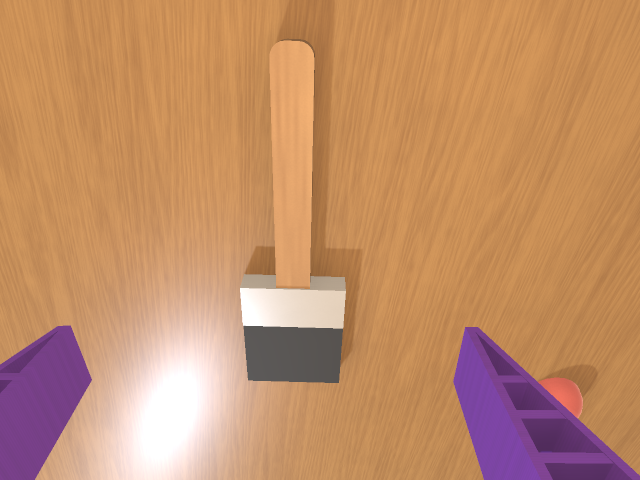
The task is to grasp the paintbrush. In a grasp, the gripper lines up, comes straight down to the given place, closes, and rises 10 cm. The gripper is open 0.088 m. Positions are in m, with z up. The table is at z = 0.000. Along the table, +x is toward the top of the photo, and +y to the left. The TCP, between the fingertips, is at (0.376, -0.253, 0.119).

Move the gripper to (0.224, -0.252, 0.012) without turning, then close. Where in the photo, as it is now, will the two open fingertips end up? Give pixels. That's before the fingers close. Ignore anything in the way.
(234, 404) and (370, 404)

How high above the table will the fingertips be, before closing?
0.012 m

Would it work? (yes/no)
no
